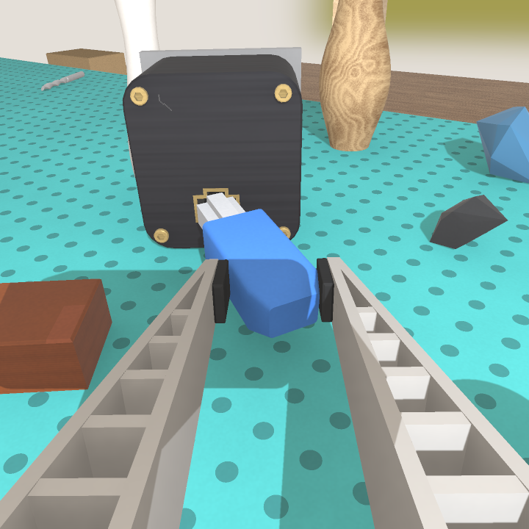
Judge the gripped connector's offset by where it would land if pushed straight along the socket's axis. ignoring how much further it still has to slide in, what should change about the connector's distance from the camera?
make it farther
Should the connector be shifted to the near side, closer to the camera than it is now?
No
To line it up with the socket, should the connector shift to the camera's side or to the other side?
the other side
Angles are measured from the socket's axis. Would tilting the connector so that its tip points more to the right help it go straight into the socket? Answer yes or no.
yes
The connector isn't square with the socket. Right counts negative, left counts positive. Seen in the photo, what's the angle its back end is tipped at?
-26°
